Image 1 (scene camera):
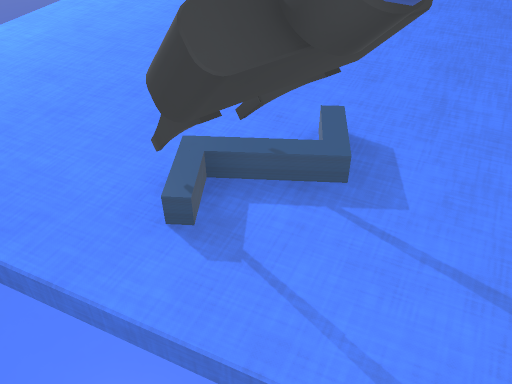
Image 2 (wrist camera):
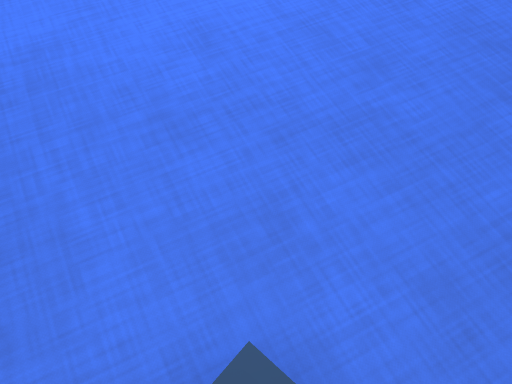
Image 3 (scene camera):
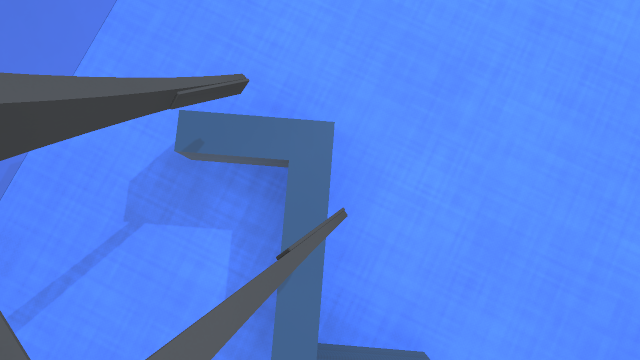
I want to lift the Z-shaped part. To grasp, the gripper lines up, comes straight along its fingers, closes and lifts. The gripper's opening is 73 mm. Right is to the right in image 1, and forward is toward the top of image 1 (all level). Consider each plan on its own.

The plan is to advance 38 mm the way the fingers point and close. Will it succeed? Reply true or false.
false

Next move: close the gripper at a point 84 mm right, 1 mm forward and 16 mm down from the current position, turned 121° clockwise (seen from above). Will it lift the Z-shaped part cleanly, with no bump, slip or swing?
No

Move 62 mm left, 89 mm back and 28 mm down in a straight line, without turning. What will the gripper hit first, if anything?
The Z-shaped part

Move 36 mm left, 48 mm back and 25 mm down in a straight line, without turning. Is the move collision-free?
No

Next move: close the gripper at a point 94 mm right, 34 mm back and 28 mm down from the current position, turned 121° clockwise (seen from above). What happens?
A finger hits the Z-shaped part on the way in.

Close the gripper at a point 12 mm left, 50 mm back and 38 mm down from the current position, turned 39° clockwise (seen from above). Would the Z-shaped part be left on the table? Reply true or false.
false

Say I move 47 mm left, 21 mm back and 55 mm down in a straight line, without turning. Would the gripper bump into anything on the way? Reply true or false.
true

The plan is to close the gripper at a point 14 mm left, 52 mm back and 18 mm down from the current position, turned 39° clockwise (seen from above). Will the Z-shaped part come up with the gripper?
Yes.

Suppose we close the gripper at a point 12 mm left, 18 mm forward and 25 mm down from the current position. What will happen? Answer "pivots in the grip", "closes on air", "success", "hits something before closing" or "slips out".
slips out

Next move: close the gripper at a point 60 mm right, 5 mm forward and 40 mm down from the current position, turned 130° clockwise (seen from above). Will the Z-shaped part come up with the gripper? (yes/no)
yes

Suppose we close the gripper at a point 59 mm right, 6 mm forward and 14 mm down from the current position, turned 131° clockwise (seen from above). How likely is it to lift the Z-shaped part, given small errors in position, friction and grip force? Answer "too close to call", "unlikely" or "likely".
unlikely

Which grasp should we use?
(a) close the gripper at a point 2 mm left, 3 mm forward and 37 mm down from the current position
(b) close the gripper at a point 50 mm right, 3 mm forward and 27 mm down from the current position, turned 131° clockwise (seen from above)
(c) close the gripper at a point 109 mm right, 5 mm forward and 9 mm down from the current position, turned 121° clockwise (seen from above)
(b)

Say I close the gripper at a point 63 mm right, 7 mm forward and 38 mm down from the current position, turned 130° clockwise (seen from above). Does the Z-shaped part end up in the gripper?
Yes

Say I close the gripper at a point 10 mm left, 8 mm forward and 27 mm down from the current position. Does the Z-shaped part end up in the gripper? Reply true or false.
false

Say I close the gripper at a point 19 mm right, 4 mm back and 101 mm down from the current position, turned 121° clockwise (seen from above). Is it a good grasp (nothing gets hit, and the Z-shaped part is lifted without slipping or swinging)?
No.
